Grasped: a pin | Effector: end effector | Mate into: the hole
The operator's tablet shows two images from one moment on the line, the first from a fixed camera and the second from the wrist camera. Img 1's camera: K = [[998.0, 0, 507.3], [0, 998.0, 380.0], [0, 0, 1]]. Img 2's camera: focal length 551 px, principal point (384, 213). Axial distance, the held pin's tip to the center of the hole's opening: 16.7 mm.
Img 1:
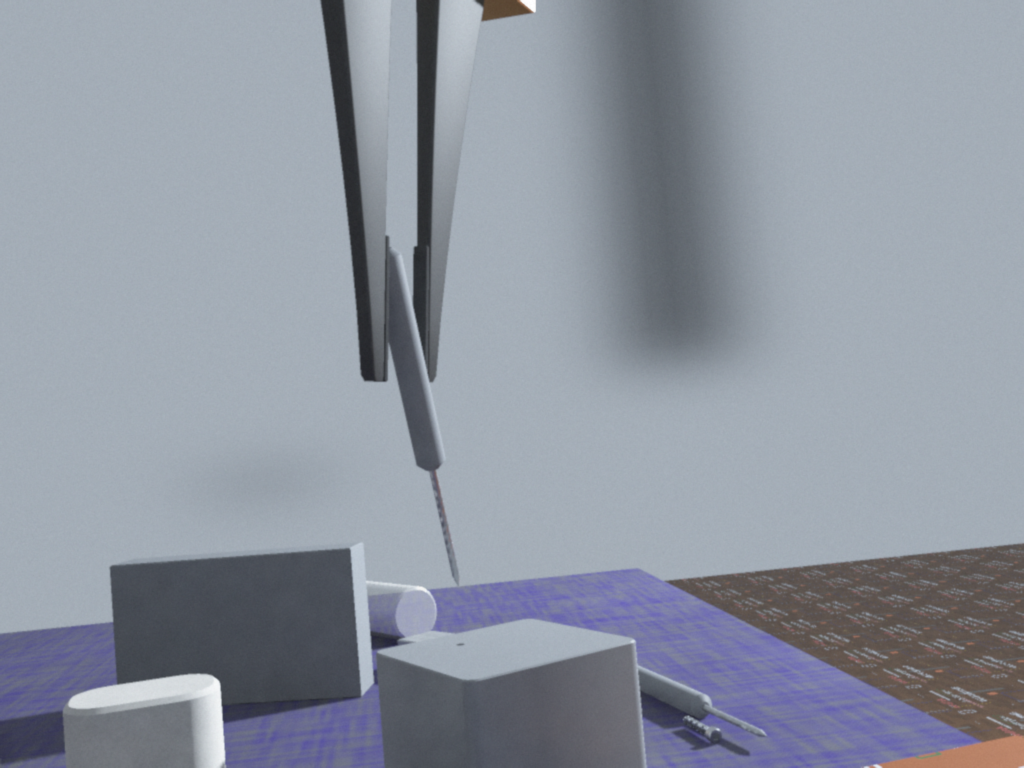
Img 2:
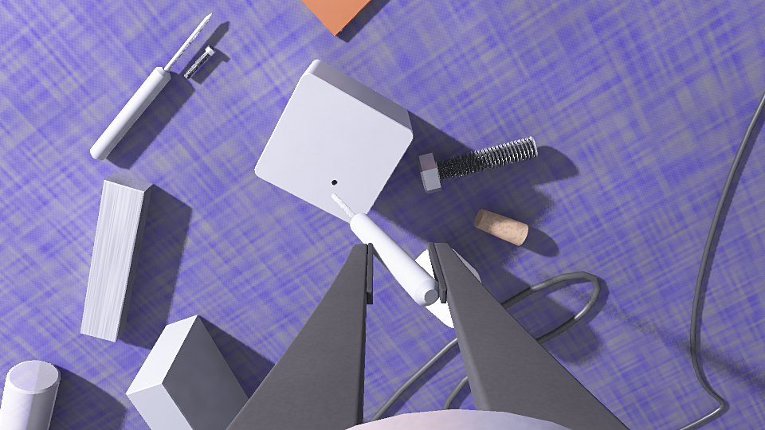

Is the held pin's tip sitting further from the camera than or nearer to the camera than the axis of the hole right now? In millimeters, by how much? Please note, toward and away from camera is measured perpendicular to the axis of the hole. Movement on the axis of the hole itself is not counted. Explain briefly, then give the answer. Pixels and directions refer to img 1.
Img 1: tip at (458, 585), hole at (460, 644)
Img 2: tip at (331, 193), hole at (334, 182)
Let g be the gap along the axis, d the offset away from img 1's camera, and s the offset to the right in img 1
s ≈ 0.9 mm
In img 1 it looks 16.2 mm out along the axis: 0.98 g + 0.2 d = 16.2
In img 2 it looks -0.2 mm across the axis (right is positive): -0.74 d - 0.67 s = -0.2
Solving: g = 16.6 mm, d = -0.5 mm
Answer: Nearer, 0.5 mm

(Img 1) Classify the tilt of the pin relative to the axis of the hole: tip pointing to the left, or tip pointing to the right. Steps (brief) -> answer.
Tip at (458, 585)
50 mm back along its center line: (422, 423)
If it were straight, that would be at (444, 411)
The difference has a component of 22.2 px to the left
At about 3.58 px/mm, that's 22.2 / 3.58 = 6.2 mm
Its rear end leans asin(6.2 / 50) = 7° that way, so its tip points to the right
Answer: Right

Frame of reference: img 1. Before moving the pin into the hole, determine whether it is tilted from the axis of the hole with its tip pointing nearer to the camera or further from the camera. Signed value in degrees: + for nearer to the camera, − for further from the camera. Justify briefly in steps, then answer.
If it were straight, the pin would be seen about 81° from end-on
It's seen about 63° from end-on
Its rear end leans 81 - 63 = 18° nearer to the camera, so its tip points further from the camera
Answer: -18
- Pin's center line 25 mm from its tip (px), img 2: (349, 211)
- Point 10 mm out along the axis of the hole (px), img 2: (333, 190)
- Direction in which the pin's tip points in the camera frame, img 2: [-0.36, -0.32, 0.88]
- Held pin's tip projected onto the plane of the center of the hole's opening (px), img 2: (334, 180)
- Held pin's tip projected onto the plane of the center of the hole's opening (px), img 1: (463, 644)

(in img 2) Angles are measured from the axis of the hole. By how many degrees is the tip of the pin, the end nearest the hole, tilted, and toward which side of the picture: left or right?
19° to the left

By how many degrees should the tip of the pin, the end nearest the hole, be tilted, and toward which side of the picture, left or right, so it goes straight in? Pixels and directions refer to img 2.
19° to the right
